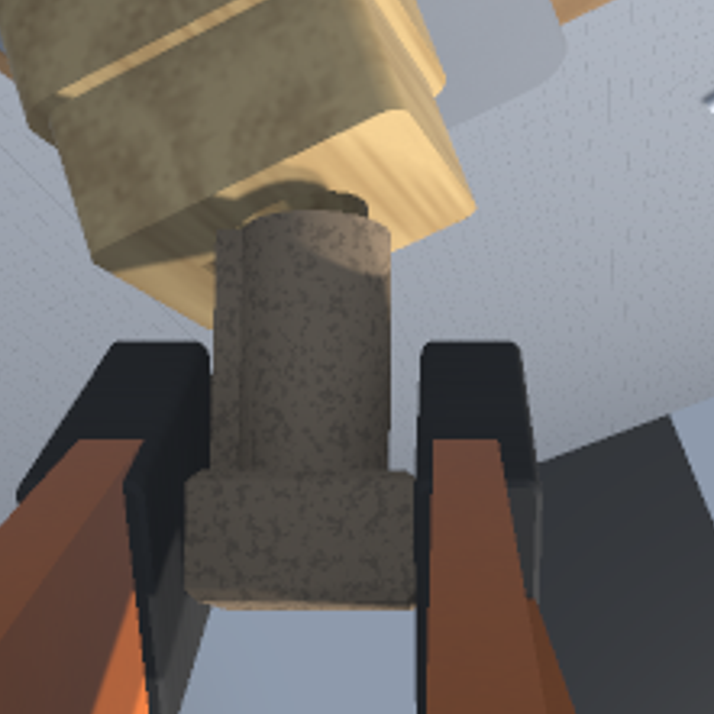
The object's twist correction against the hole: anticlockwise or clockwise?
The twist correction is anticlockwise.

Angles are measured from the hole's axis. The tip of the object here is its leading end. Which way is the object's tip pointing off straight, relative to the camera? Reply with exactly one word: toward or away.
toward

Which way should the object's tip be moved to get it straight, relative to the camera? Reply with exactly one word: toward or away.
away

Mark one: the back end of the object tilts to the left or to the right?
left

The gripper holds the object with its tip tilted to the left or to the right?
The tip is tilted to the right.

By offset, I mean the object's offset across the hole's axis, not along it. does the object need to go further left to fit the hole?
yes

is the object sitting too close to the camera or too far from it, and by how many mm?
too close to the camera, 5.4 mm

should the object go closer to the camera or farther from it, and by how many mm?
farther from the camera, 5.4 mm

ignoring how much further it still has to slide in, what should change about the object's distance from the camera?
make it farther
